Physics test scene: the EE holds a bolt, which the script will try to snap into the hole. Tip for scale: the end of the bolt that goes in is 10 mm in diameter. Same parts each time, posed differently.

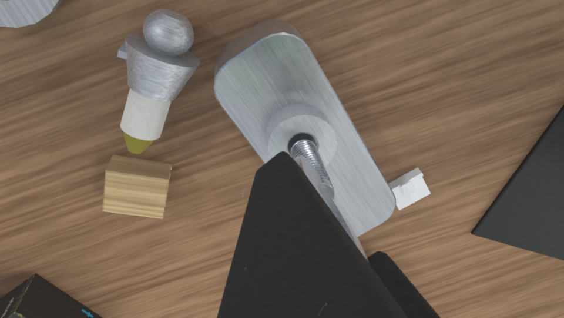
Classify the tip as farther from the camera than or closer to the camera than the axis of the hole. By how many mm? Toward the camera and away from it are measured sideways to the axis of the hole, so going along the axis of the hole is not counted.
0.0 mm

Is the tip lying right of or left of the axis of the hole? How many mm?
0.0 mm
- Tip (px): [303, 150]
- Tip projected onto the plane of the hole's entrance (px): [302, 147]
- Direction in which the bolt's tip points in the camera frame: [-0.12, -0.48, 0.87]

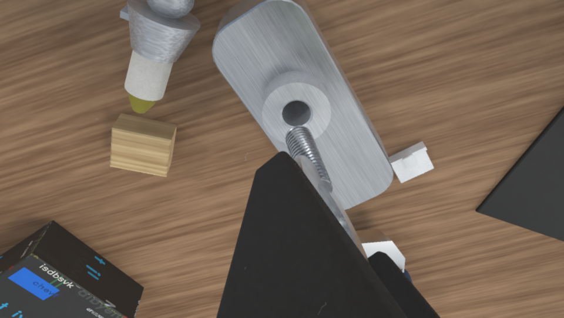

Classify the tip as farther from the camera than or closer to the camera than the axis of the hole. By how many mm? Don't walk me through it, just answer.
2.7 mm farther

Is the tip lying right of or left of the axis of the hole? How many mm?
0.3 mm left
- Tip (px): [298, 136]
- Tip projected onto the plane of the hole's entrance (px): [296, 121]
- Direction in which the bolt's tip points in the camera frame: [-0.17, -0.60, 0.78]

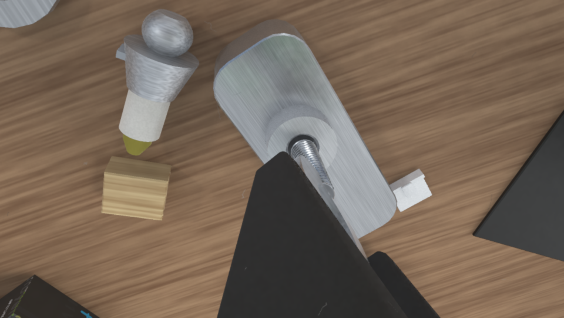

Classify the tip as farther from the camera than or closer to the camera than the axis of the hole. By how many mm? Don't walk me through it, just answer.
0.2 mm farther

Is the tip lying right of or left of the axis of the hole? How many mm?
0.1 mm right
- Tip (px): [303, 150]
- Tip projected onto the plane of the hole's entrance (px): [303, 149]
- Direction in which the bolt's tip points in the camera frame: [-0.12, -0.48, 0.87]

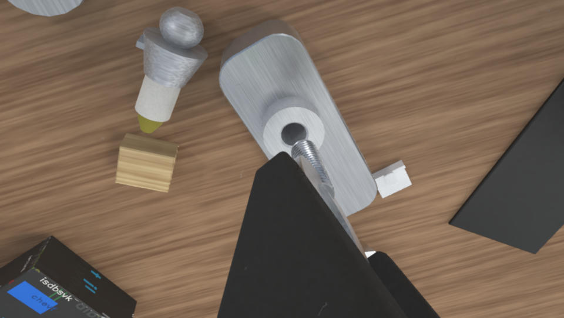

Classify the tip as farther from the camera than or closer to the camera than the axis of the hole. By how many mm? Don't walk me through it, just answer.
5.9 mm closer

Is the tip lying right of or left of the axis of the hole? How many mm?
2.3 mm right
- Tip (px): [303, 150]
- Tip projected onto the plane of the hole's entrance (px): [296, 122]
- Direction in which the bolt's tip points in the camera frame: [-0.12, -0.48, 0.87]

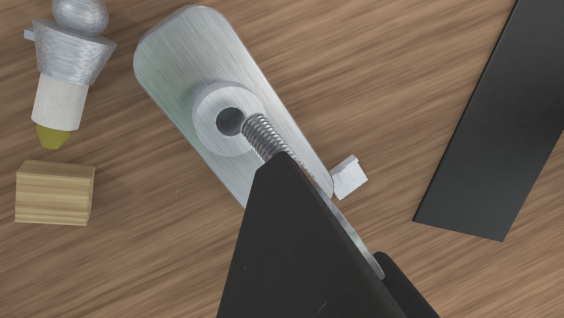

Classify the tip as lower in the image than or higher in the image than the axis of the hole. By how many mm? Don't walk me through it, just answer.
3.5 mm higher

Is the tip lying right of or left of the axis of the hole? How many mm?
4.7 mm right
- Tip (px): [252, 123]
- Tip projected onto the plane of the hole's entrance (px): [243, 112]
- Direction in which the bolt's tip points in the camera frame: [-0.53, -0.68, 0.50]

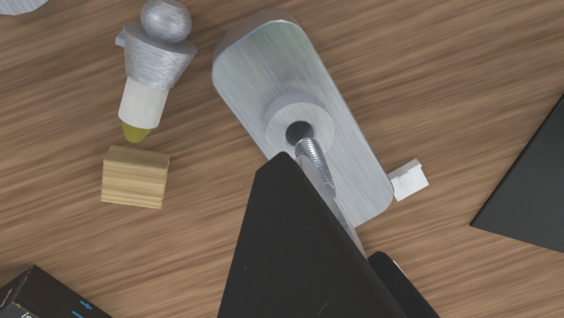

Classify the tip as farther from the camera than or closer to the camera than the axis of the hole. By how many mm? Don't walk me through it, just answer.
3.6 mm farther

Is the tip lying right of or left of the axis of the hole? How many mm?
0.8 mm right
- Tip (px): [307, 148]
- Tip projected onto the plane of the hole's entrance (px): [305, 142]
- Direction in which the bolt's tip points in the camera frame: [-0.09, -0.50, 0.86]

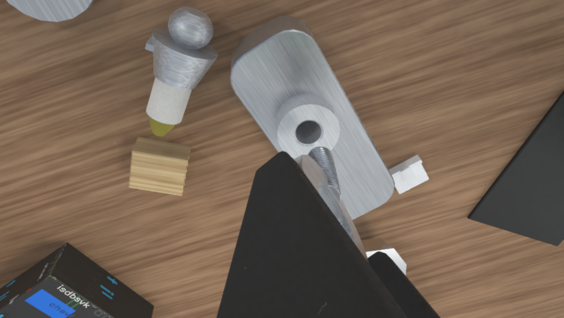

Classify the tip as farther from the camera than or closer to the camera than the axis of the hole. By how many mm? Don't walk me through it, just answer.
0.4 mm closer

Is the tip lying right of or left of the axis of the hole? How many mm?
1.5 mm right
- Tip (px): [319, 157]
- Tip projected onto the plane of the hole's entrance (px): [311, 131]
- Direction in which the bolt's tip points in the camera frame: [0.02, -0.43, 0.90]

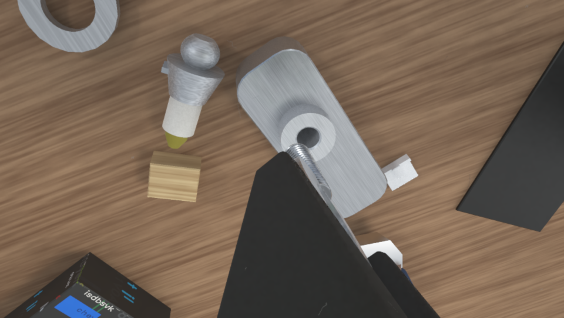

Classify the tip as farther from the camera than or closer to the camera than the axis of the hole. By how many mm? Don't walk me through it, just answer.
17.2 mm closer

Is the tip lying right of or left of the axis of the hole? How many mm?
6.9 mm left
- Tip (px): [296, 154]
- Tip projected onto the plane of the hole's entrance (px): [283, 112]
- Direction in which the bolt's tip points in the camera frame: [-0.18, -0.45, 0.87]
